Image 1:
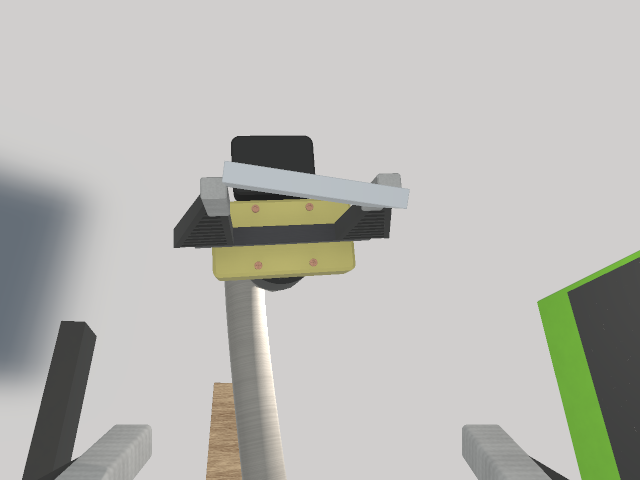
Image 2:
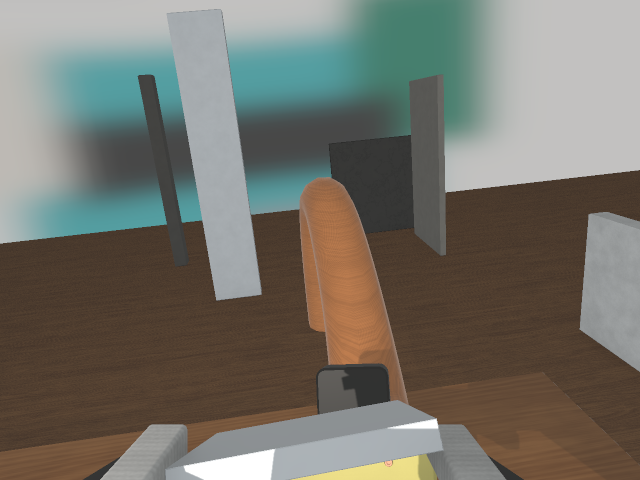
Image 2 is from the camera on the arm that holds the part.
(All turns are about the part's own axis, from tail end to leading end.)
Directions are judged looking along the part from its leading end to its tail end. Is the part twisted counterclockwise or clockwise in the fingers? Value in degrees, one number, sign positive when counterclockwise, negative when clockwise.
-10
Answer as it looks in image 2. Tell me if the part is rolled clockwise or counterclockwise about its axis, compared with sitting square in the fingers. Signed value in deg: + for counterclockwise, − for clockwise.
10
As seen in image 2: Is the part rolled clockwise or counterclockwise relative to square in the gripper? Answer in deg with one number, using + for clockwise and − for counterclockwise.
-10
